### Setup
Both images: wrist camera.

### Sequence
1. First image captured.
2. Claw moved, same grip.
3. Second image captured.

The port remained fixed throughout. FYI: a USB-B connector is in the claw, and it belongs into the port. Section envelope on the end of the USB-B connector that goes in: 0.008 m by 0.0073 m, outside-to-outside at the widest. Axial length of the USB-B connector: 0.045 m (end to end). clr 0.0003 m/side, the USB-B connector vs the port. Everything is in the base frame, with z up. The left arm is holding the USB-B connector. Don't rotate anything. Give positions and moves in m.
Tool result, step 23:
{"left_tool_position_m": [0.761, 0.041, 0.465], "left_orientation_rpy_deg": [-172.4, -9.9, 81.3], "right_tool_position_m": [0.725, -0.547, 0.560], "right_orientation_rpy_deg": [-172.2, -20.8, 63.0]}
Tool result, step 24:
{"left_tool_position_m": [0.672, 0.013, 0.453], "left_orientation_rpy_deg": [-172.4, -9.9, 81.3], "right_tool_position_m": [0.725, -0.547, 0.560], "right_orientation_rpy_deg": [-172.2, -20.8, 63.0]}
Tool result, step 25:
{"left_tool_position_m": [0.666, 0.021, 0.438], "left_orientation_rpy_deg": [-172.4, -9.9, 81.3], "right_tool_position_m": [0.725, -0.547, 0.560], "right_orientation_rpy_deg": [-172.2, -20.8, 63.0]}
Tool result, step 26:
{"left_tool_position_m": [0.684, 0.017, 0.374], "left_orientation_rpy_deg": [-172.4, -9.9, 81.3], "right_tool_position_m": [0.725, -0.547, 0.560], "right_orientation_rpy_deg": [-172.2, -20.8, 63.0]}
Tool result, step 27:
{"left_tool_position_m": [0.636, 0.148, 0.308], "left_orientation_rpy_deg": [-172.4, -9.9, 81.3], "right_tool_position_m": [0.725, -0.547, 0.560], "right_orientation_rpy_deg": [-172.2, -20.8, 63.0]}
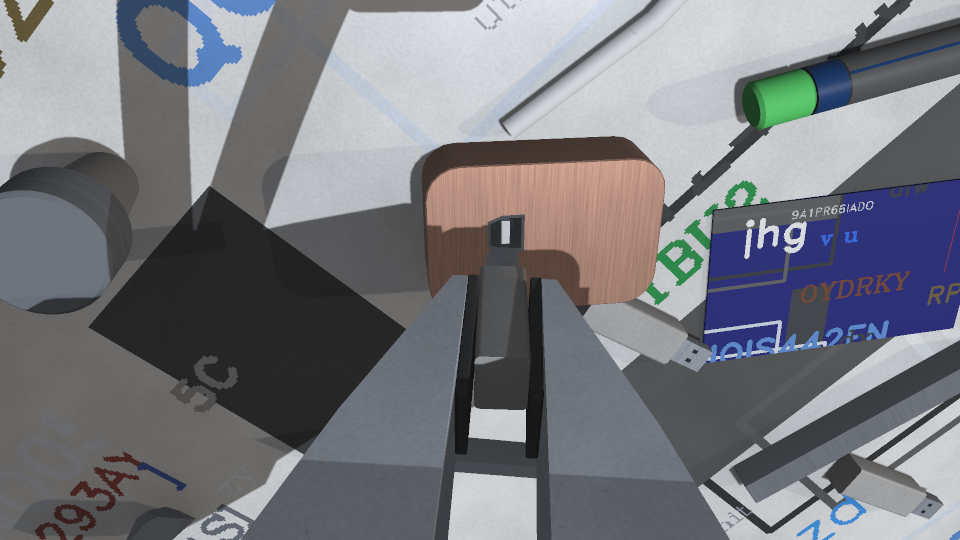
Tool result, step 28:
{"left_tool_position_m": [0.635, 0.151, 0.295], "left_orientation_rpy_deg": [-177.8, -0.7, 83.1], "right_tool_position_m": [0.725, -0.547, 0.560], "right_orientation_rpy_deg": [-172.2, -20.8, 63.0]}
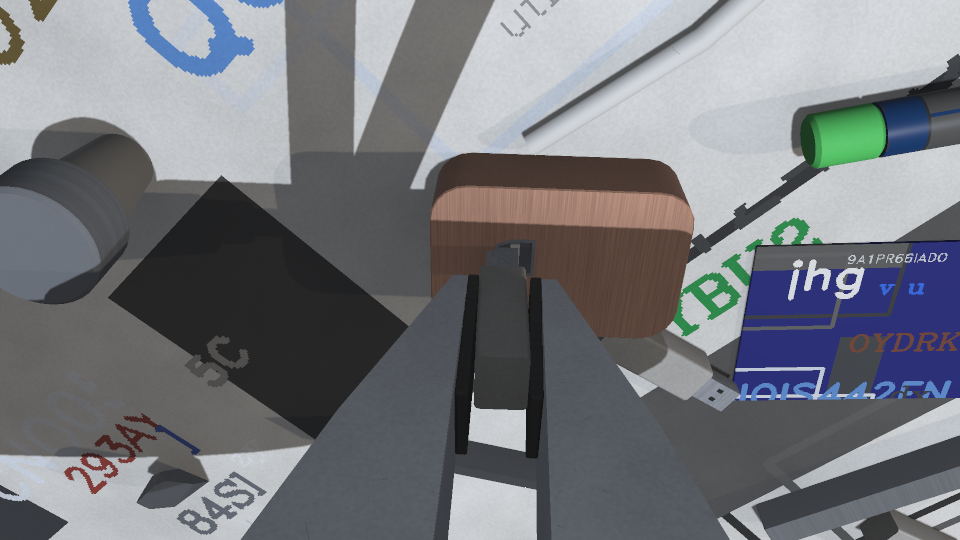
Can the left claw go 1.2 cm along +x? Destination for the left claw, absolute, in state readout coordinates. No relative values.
[0.647, 0.151, 0.295]
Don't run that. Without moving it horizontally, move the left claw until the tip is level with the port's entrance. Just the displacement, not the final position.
[0.000, 0.000, 0.000]
